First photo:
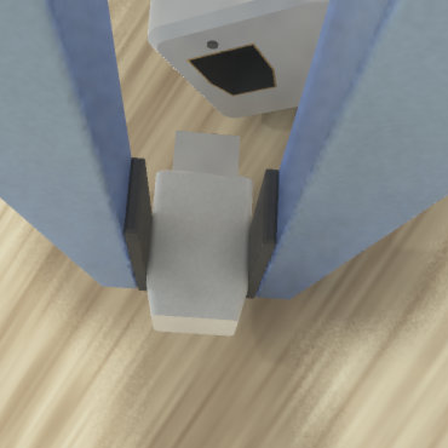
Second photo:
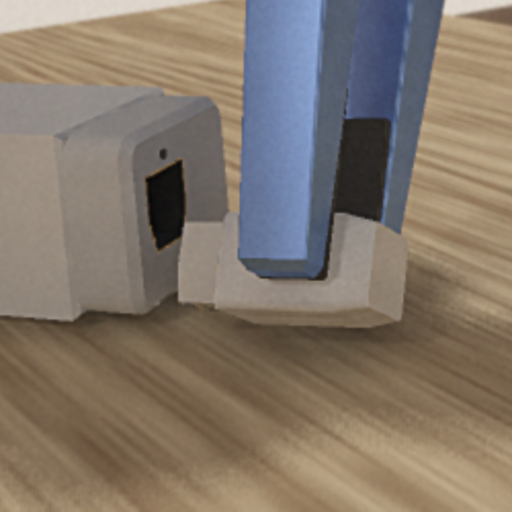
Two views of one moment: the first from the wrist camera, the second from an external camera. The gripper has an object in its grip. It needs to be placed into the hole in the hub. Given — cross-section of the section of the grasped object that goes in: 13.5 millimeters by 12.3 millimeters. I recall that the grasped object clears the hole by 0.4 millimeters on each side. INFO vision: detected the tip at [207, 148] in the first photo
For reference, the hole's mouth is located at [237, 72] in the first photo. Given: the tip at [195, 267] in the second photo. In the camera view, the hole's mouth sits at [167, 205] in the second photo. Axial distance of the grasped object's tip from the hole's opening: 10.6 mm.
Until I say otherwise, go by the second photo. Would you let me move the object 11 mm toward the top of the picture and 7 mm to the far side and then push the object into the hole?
No. Tilt the object's rear end 2° toward the bottom of the picture, pivoting on its tip. Turn it 31° counterclockwise, as seen from its rear end. Then make that move, and slide it straight in.
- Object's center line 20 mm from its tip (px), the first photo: [200, 242]
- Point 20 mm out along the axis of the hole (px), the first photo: [232, 171]
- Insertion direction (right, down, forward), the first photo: [0.04, -0.97, 0.23]
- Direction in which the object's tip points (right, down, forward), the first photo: [0.05, -0.96, 0.27]
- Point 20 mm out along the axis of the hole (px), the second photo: [265, 211]
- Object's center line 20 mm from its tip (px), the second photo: [298, 270]
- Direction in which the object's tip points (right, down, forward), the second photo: [-0.95, 0.03, 0.32]
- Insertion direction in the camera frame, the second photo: [-0.94, -0.01, 0.33]
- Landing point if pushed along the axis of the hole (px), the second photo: [142, 264]
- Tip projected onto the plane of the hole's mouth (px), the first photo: [210, 101]

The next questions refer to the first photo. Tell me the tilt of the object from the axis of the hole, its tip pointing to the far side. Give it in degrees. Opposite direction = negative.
2

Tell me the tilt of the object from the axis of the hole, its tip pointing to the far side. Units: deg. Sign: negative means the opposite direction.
2

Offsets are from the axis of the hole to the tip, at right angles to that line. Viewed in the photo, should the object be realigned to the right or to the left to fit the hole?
Right

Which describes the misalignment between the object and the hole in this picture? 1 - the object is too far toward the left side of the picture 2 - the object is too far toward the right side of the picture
1
